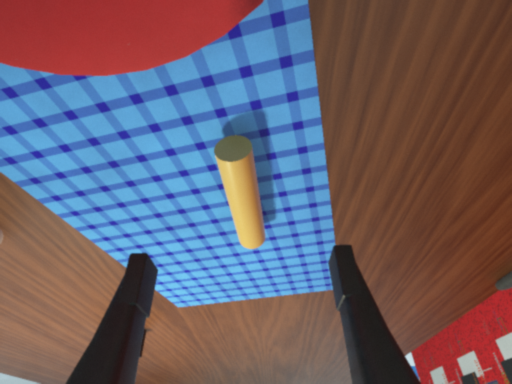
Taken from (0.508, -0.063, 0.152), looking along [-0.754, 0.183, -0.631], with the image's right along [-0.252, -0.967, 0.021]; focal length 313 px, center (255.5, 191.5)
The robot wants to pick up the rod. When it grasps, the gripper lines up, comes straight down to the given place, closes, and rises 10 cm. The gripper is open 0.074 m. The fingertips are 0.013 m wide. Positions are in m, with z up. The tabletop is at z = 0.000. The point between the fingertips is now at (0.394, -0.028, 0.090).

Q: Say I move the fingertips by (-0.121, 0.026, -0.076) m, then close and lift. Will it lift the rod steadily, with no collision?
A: No.

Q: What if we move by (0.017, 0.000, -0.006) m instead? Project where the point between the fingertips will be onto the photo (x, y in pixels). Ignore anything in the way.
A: (229, 222)

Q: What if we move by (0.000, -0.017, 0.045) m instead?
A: (290, 378)

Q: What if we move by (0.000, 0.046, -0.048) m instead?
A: (160, 188)

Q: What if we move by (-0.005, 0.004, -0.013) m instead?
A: (236, 237)

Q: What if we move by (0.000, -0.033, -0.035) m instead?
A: (308, 180)

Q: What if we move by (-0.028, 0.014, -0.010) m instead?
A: (231, 268)

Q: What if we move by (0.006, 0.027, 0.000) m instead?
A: (175, 260)
